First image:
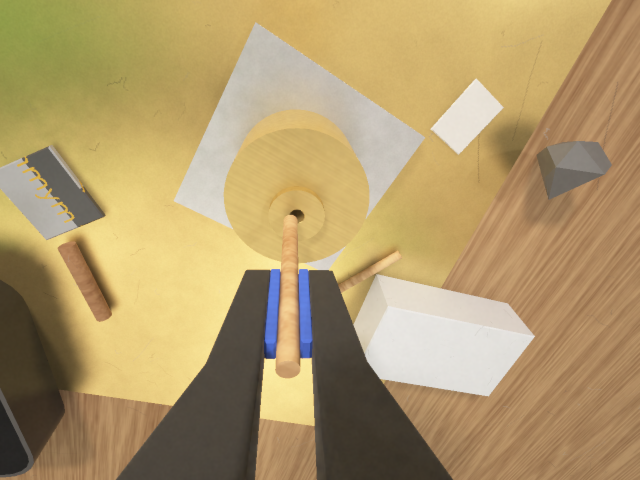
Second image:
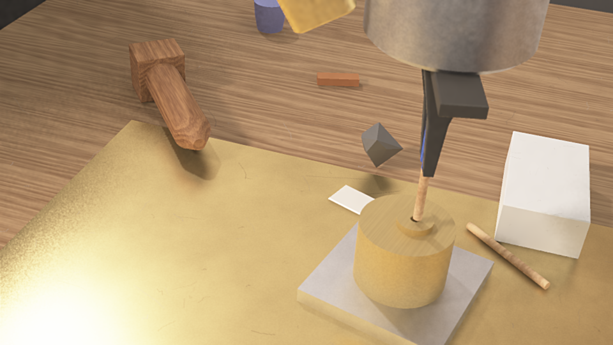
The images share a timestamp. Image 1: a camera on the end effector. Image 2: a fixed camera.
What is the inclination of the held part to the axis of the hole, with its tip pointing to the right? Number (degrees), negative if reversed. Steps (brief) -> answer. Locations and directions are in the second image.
Tip at (417, 217)
20 mm back along its center line: (423, 186)
If it were straight, that would be at (423, 186)
The difference has a component of 0.0 px to the right
At about 2.07 px/mm, that's 0.0 / 2.07 = 0.0 mm
Its rear end leans asin(0.0 / 20) = 0° that way
Final answer: 0
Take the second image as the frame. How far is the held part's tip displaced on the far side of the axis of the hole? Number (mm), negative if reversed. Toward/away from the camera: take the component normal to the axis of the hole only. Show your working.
The second image: tip at (417, 217), hole at (415, 218)
The first image: tip at (290, 221), hole at (296, 216)
Let g be the gap along the axis, d the offset away from the second image's camera, and s the offset to the right in the second image
s ≈ 0.9 mm
In the second image it looks 0.6 mm out along the axis: 0.79 g + 0.61 d = 0.6
In the first image it looks -2.1 mm across the axis (right is positive): 0.98 d - 0.21 s = -2.1
Solving: g = 2.3 mm, d = -2.0 mm
Final answer: -2.0
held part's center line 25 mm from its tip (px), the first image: (289, 261)
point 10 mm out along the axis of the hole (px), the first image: (297, 230)
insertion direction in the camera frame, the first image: [-0.06, -0.48, 0.88]
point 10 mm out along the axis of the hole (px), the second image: (418, 203)
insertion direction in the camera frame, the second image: [-0.05, 0.81, 0.58]
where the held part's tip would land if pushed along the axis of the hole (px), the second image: (416, 221)
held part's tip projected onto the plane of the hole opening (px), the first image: (290, 218)
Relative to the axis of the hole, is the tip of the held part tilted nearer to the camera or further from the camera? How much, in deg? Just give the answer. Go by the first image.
0°
